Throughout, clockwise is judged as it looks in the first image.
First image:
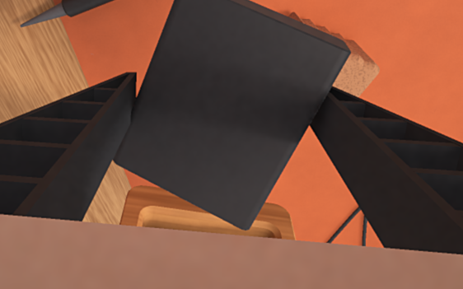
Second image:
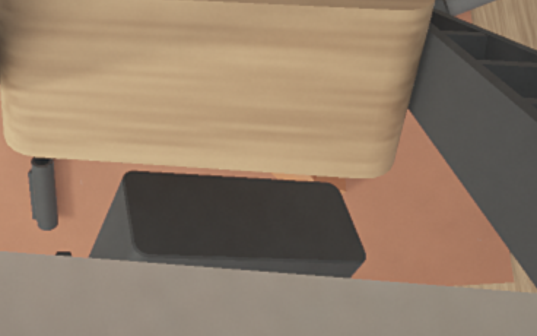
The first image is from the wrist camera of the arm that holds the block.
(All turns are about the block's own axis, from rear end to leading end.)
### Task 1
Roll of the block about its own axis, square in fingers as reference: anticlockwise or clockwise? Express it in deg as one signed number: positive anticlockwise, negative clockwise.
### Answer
-11
